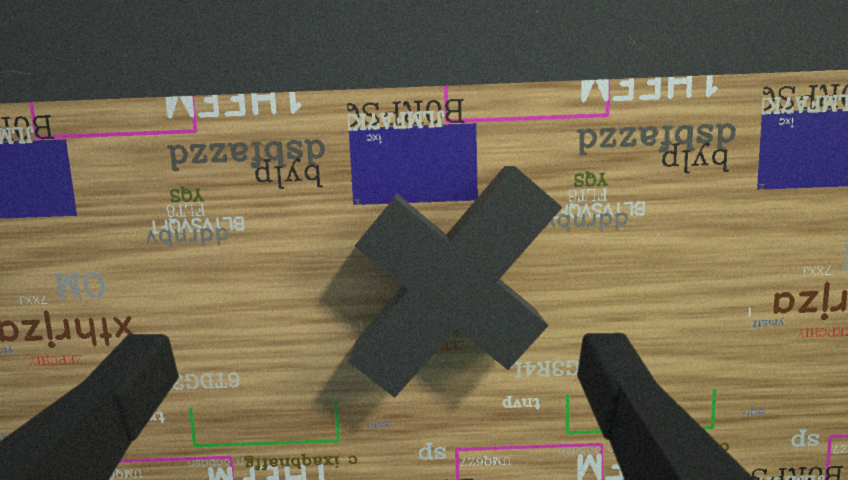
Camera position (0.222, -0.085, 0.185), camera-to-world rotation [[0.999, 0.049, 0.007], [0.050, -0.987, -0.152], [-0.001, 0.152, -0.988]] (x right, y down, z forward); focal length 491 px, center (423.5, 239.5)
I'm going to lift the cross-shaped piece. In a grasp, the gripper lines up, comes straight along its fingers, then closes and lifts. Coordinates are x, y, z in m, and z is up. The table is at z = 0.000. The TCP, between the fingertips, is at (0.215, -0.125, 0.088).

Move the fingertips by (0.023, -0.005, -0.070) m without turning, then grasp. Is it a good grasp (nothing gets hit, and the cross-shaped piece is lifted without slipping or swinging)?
Yes.

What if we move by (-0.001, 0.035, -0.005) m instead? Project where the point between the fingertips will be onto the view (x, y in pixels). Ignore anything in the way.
(380, 183)

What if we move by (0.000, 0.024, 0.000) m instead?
(381, 242)

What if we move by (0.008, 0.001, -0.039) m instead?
(419, 302)

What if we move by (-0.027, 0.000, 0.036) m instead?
(154, 448)

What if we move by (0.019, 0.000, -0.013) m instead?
(464, 338)

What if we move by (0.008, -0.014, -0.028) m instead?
(416, 366)

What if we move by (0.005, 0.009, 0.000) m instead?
(404, 315)
